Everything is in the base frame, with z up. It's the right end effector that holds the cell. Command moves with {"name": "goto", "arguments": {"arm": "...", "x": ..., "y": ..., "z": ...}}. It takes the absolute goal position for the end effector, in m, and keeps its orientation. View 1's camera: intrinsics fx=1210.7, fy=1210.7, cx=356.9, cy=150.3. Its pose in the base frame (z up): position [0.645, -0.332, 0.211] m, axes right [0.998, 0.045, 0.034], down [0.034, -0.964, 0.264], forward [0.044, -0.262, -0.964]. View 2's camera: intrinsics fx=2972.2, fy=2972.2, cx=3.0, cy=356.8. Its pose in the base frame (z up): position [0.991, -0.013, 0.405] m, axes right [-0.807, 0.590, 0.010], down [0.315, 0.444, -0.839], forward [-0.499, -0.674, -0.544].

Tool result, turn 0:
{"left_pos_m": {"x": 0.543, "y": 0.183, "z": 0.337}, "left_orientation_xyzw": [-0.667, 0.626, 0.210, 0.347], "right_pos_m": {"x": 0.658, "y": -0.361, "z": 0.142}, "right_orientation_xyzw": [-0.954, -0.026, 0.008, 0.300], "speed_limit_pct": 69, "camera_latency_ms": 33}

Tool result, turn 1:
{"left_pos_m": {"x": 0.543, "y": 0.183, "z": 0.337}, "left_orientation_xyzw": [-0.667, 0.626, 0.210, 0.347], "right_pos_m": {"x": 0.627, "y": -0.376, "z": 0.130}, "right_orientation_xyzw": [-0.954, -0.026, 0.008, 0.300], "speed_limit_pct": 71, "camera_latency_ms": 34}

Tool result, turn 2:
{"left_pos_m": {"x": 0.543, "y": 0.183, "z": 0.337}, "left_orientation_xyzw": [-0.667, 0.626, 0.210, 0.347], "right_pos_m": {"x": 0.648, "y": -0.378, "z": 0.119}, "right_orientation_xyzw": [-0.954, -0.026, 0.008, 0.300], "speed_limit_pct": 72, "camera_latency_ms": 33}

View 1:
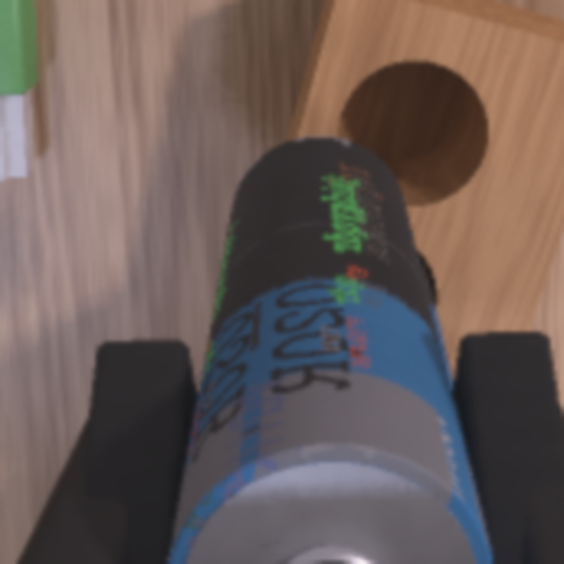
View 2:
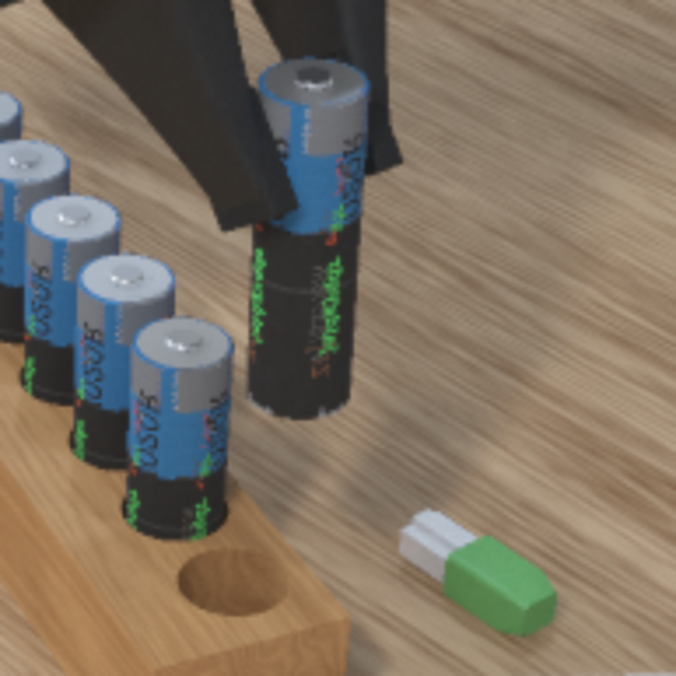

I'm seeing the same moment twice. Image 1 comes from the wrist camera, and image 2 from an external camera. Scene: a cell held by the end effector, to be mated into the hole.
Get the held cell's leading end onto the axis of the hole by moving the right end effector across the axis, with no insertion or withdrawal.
{"name": "goto", "arguments": {"arm": "right", "x": 0.663, "y": -0.378, "z": 0.119}}
